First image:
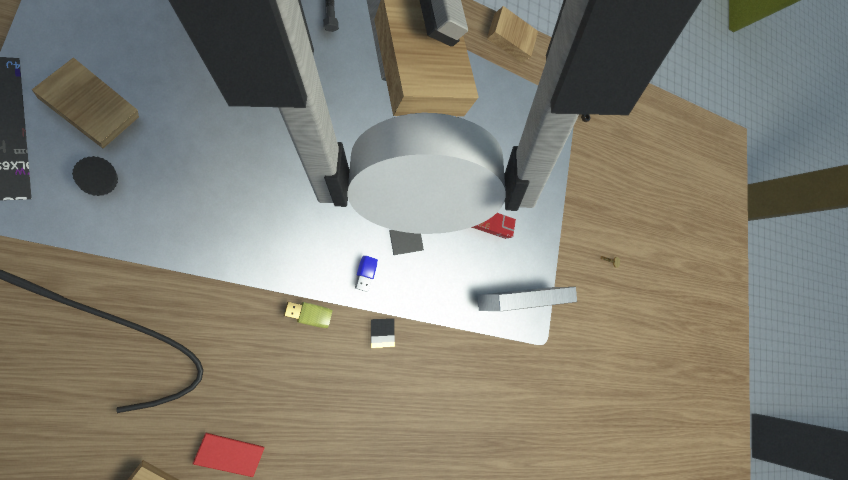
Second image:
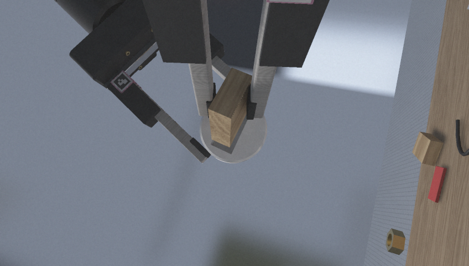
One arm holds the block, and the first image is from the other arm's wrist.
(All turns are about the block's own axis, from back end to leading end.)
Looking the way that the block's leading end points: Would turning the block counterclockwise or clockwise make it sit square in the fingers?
counterclockwise

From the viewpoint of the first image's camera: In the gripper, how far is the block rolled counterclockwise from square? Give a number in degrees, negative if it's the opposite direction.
23
